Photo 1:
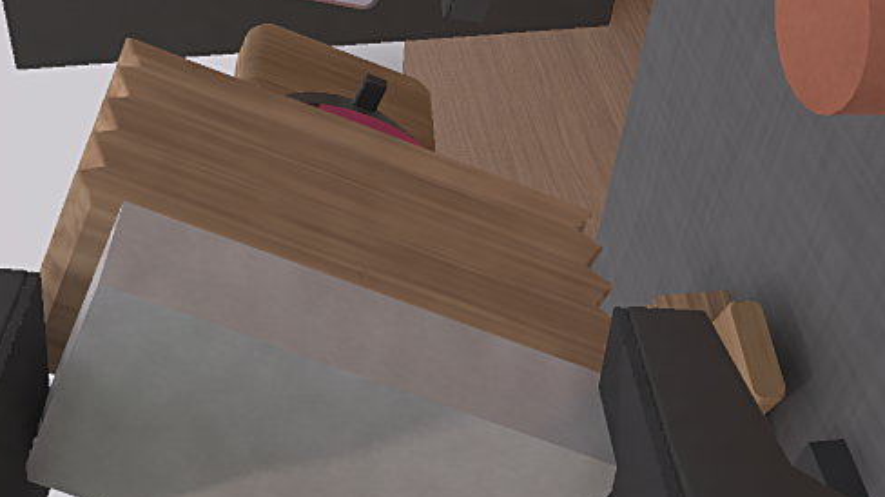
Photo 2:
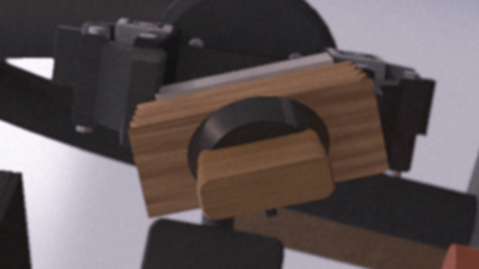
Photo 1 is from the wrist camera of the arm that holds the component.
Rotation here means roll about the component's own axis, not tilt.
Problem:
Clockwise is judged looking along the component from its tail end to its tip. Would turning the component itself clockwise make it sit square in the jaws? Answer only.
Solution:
no
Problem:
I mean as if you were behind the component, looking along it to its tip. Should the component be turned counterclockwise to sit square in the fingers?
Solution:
yes
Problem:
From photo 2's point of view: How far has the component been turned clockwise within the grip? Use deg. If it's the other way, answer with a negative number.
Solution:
-20
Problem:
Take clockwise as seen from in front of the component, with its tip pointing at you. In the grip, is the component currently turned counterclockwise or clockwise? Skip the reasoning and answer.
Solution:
counterclockwise
